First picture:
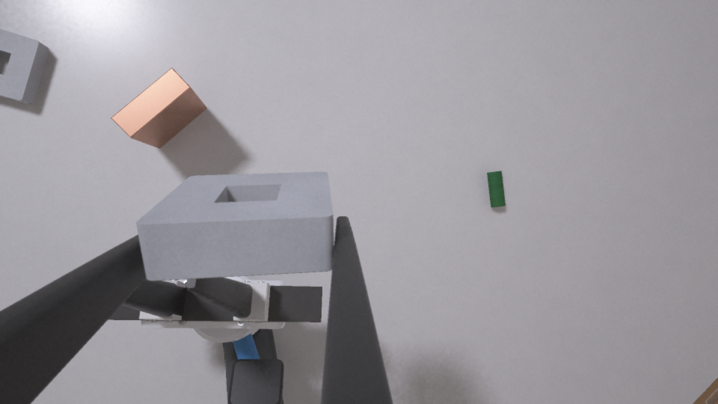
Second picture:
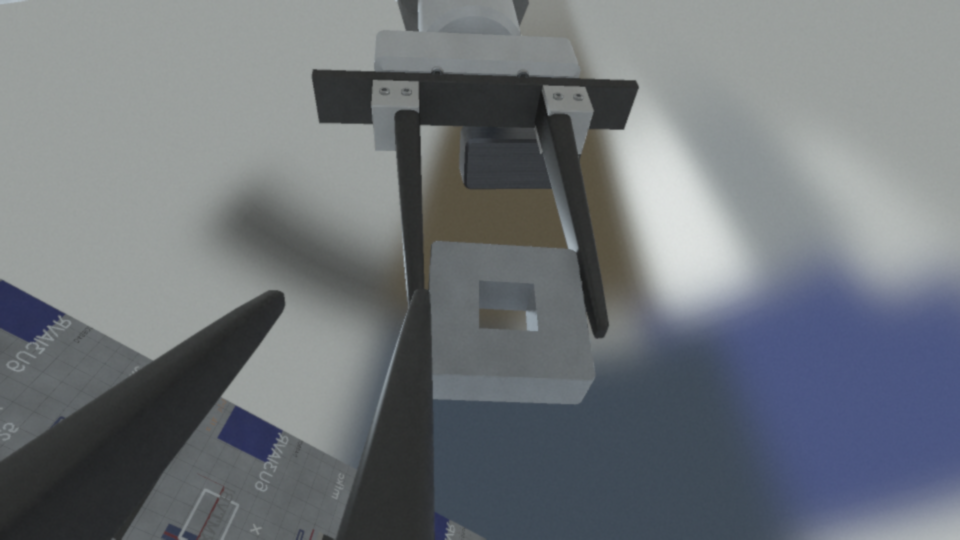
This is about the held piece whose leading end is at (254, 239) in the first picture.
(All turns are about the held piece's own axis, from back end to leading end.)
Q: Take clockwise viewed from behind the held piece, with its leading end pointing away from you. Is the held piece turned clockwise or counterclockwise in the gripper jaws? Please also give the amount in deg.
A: 4° counterclockwise
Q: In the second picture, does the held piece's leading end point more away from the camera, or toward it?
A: toward
